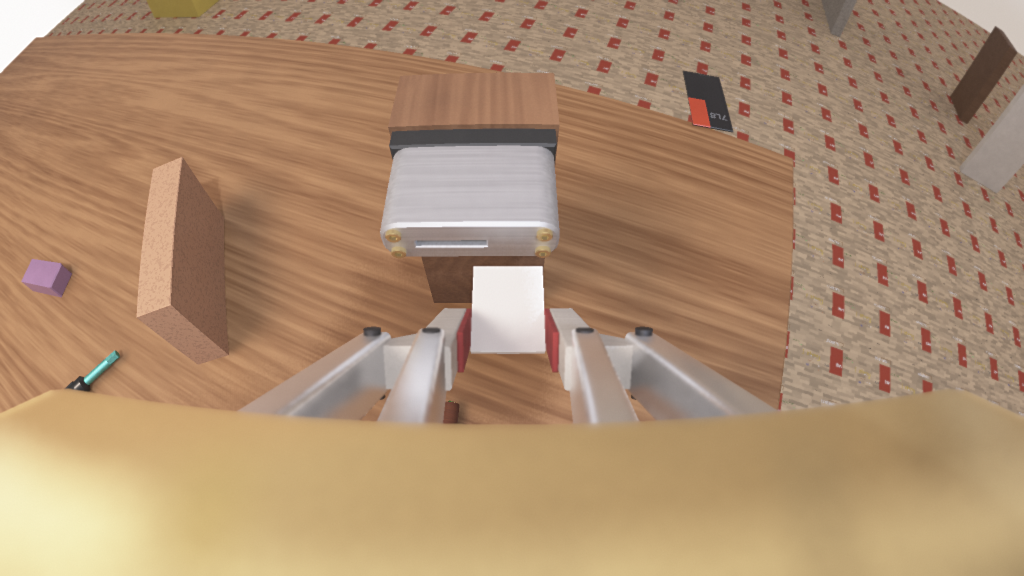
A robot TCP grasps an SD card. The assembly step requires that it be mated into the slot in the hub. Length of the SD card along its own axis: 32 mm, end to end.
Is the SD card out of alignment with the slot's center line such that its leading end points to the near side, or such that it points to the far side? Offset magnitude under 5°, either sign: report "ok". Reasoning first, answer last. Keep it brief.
Leading end at (508, 267)
30 mm back along its center line: (508, 347)
If it were straight, that would be at (508, 347)
The difference has a component of 0.0 px to the far side
At about 1.19 px/mm, that's 0.0 / 1.19 = 0.0 mm
Its rear end leans asin(0.0 / 30) = 0° that way
Answer: ok

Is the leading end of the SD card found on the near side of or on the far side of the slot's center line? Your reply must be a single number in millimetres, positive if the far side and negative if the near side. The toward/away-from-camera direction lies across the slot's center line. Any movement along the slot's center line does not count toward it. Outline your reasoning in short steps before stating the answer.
Leading end at (508, 267), slot at (450, 243)
Gap along the axis ≈ 7.8 mm
Pushed straight in, it lands at (508, 249)
Its miss has a component of 3.2 px to the far side
Scale that way ≈ 1.56 px/mm
Offset = 3.2 / 1.56 = 2.1 mm
Answer: 2.1
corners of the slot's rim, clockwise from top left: (414, 241), (486, 240), (486, 246), (416, 246)
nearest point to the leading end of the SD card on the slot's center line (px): (449, 262)
